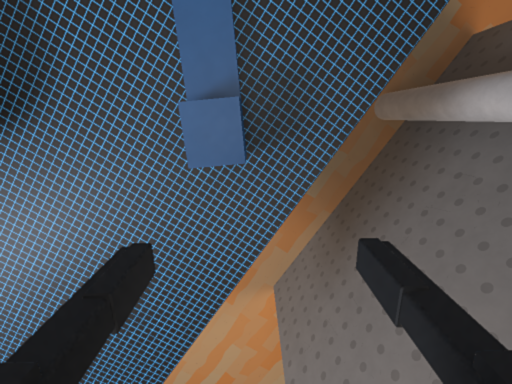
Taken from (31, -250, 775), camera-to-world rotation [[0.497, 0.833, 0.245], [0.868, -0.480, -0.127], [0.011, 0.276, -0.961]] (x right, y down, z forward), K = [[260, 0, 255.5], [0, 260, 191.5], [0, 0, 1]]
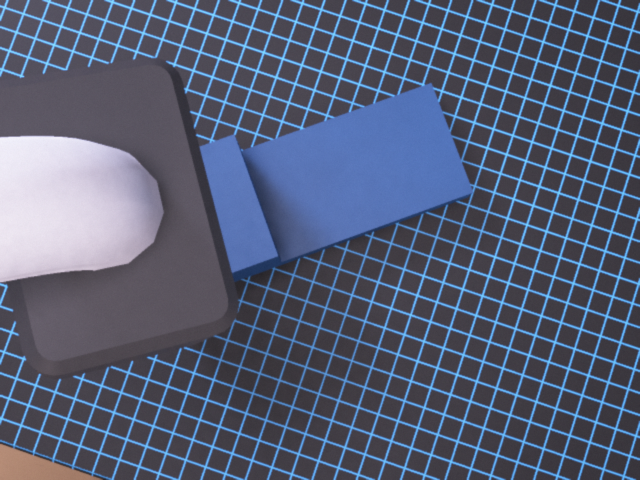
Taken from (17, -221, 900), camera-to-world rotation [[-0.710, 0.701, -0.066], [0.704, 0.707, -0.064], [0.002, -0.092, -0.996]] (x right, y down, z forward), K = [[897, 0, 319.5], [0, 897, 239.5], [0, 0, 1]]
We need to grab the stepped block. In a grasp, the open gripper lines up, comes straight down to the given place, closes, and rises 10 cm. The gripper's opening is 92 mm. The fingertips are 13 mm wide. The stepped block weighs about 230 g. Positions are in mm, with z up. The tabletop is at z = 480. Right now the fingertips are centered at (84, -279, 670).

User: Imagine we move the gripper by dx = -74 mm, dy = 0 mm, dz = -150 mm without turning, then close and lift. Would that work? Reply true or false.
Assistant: true
